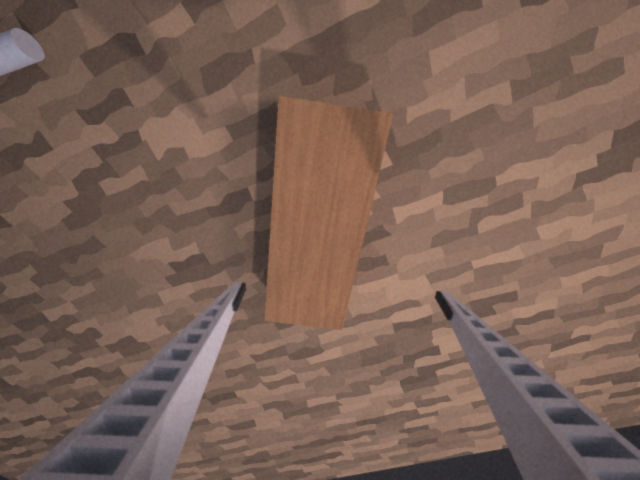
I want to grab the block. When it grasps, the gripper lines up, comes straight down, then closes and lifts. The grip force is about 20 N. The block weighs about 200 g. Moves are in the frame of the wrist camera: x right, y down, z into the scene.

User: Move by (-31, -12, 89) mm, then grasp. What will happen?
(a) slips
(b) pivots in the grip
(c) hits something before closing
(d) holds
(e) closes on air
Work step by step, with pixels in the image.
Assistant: Open fingertips: (237, 251) and (348, 256)
Their height above the table: 9 mm
Way in: a finger hits the block at (353, 271).
Answer: c

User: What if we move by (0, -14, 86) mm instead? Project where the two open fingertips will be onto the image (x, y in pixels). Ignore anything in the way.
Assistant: (275, 249) and (388, 254)

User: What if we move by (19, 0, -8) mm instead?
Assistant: (283, 289) and (485, 297)
